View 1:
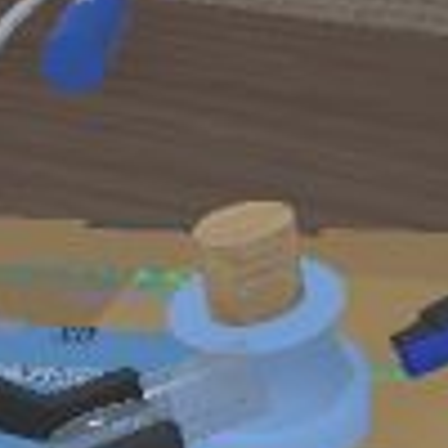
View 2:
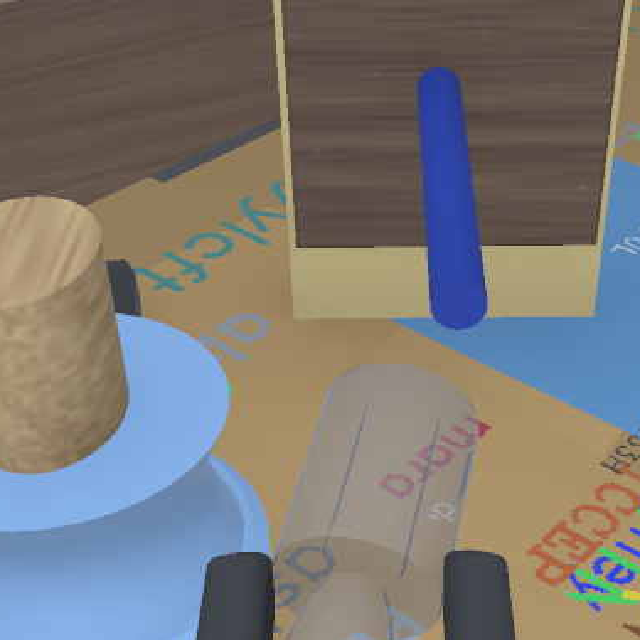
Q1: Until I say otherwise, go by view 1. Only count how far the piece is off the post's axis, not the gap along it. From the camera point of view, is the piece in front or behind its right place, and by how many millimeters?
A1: Behind, 2.3 mm
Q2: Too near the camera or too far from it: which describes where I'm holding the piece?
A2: Too far from it.
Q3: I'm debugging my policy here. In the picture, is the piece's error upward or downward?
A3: Upward
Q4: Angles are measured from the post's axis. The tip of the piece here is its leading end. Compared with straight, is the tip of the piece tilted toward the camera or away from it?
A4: The tip is tilted 14.8° toward the camera.
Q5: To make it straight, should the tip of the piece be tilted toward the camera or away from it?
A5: The tip should be tilted 14.8° away from the camera.
